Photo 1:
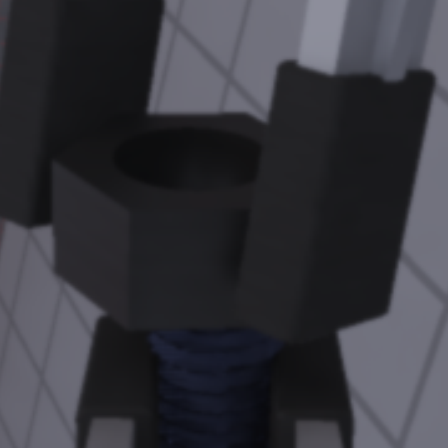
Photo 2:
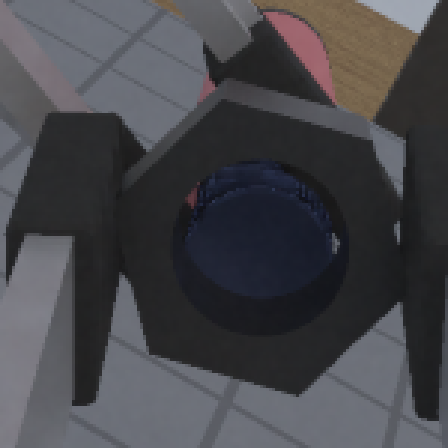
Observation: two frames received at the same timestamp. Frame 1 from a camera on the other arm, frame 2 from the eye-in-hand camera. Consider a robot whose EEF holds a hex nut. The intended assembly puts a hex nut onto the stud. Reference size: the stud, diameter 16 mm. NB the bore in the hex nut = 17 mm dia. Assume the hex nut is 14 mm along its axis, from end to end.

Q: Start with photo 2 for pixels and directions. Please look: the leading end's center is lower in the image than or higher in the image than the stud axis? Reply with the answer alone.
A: Higher
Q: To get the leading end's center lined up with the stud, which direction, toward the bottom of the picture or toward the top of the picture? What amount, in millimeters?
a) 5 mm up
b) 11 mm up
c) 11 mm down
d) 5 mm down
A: d
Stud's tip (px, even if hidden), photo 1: [219, 259]
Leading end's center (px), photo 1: [189, 271]
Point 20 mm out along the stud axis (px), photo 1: [225, 92]
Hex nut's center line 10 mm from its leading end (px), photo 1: [191, 188]
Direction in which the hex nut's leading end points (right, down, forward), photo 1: [-0.03, 0.93, 0.37]
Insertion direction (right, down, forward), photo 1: [-0.03, 0.92, 0.38]
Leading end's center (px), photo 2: [261, 215]
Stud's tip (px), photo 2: [258, 262]
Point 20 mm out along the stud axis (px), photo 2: [255, 315]
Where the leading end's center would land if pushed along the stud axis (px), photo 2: [261, 215]
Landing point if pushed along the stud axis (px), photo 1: [189, 274]
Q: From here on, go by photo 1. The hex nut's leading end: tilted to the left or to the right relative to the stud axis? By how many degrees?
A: 0 deg
